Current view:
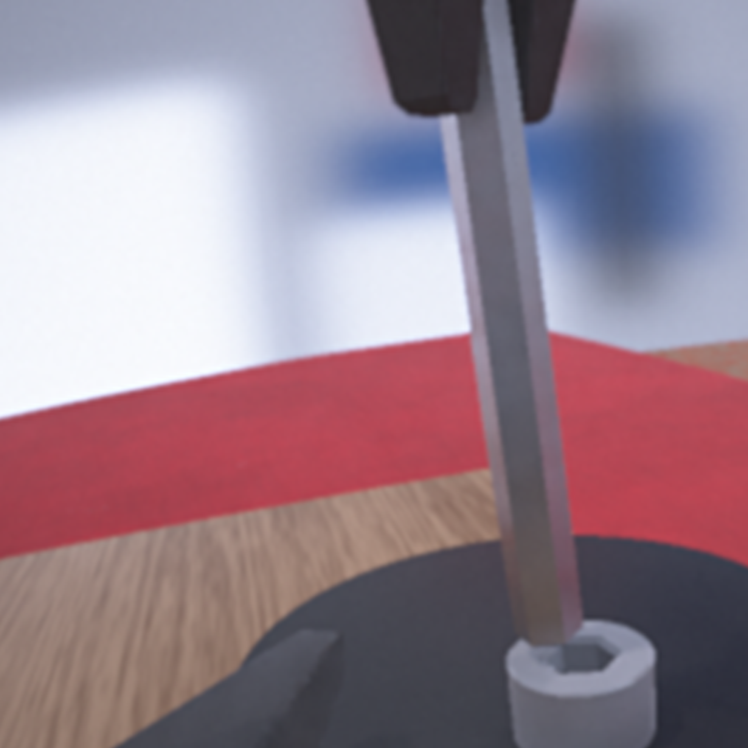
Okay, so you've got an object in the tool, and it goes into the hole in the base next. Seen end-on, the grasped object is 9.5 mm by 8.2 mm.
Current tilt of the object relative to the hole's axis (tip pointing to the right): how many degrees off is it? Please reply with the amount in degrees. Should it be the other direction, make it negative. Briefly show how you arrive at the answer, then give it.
Tip at [549, 633]
50 mm back along its center line: [500, 263]
If it were straight, that would be at [522, 261]
The difference has a component of 22.5 px to the left
At about 8.36 px/mm, that's 22.5 / 8.36 = 2.7 mm
Its top leans asin(2.7 / 50) = 3° that way, so its tip points to the right
Answer: +3
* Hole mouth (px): [580, 654]
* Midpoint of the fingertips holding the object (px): [477, 119]
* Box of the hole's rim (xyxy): [546, 638, 614, 671]
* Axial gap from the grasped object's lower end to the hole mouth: 3.0 mm
